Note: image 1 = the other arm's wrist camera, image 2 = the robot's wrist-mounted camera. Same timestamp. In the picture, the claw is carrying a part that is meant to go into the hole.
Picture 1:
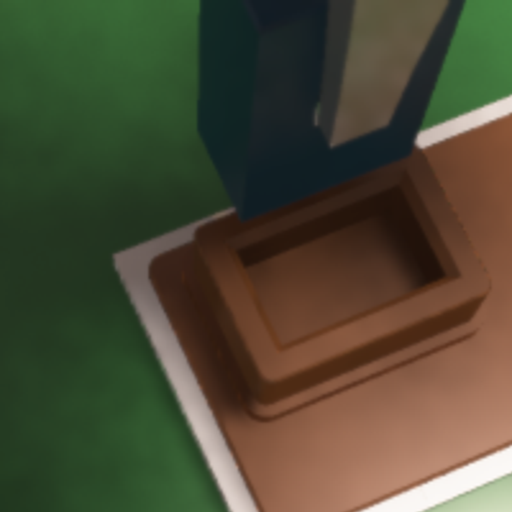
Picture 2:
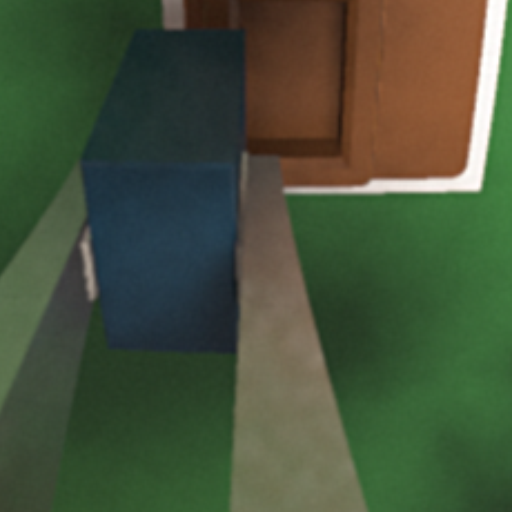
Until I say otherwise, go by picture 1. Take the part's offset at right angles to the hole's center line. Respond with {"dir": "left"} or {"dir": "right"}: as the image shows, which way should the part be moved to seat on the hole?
{"dir": "right"}
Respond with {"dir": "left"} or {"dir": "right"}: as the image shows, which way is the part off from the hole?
{"dir": "left"}
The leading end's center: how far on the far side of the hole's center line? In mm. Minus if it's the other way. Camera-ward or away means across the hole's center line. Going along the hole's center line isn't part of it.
13.0
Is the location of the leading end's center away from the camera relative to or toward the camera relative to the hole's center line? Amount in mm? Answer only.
13.0 mm away
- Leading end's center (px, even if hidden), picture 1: [303, 145]
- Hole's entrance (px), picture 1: [342, 258]
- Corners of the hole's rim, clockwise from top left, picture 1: [236, 245], [400, 178], [449, 272], [282, 341]
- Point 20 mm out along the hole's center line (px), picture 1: [364, 190]
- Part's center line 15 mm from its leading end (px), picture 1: [314, 82]
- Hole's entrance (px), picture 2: [292, 86]
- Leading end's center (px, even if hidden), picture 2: [193, 111]
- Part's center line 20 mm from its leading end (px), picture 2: [181, 174]
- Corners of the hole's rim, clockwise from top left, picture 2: [238, 3], [349, 4], [341, 161], [241, 162]
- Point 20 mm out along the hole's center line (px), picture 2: [296, 141]
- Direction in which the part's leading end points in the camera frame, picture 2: [0.00, -0.44, 0.90]
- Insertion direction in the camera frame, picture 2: [0.00, -0.43, 0.90]
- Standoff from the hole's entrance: 8.4 mm
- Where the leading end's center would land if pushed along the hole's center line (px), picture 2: [197, 89]
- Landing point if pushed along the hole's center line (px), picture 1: [297, 175]
